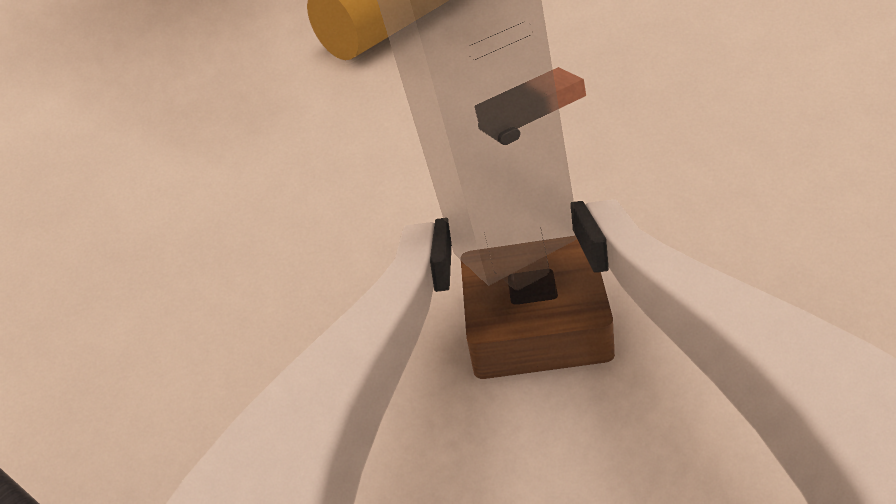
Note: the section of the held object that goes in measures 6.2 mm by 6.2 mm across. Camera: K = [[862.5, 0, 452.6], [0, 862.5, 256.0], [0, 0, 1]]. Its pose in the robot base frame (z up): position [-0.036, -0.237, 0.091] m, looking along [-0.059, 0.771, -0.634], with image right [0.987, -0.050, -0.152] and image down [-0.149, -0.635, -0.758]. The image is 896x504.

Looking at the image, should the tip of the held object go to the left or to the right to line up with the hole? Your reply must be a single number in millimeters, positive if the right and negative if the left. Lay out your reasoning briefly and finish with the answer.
Tip at (522, 274), hole at (532, 286)
Gap along the axis ≈ 2.3 mm
Pushed straight in, it lands at (523, 285)
Its miss has a component of 8.2 px to the left
Scale that way ≈ 6.91 px/mm
Offset = 8.2 / 6.91 = 1.2 mm
Final answer: 1.2
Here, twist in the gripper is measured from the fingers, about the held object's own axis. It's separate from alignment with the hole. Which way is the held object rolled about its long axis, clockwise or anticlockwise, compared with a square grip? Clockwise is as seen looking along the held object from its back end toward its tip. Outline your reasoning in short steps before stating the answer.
Across its tip, its midline runs from (506, 282) to (538, 265)
Square in the fingers, that would run from (503, 277) to (541, 270)
So it's rolled about 26° anticlockwise
Final answer: Anticlockwise
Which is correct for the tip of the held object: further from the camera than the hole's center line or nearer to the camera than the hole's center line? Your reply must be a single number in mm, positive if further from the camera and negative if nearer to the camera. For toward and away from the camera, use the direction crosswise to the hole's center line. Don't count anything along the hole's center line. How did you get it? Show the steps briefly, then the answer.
Tip at (522, 274), hole at (532, 286)
Gap along the axis ≈ 2.3 mm
Pushed straight in, it lands at (523, 285)
Its miss has a component of 1.5 px further from the camera
Scale that way ≈ 4.62 px/mm
Offset = 1.5 / 4.62 = 0.3 mm
Final answer: 0.3
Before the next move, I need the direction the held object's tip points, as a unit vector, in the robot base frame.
[0.07, -0.07, -0.99]
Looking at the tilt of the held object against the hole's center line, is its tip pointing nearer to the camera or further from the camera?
Nearer
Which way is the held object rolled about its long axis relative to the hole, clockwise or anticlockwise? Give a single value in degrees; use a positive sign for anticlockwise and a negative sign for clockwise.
27
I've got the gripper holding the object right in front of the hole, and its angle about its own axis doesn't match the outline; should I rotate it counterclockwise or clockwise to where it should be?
Rotate it 27° clockwise.
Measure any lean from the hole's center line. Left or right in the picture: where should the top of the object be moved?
Right
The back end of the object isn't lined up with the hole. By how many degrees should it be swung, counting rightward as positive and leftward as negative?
+4°
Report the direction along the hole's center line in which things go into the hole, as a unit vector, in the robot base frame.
[0.00, 0.00, -1.00]
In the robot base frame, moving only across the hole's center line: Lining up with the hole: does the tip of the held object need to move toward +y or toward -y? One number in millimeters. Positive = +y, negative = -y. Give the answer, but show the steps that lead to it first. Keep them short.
Move to the right ≈ 1.2 mm, along [1.00, -0.03, 0.00]
Move further from the camera ≈ -0.3 mm, along [0.03, 1.00, 0.00]
y: 1.2 × -0.03 + -0.3 × 1.0 = -0.3 mm
Final answer: -0.3
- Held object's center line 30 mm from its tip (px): (478, 85)
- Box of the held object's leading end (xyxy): [496, 257, 548, 291]
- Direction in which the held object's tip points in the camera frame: [0.23, 0.79, 0.57]
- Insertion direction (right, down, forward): [0.15, 0.76, 0.63]
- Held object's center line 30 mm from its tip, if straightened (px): (497, 90)
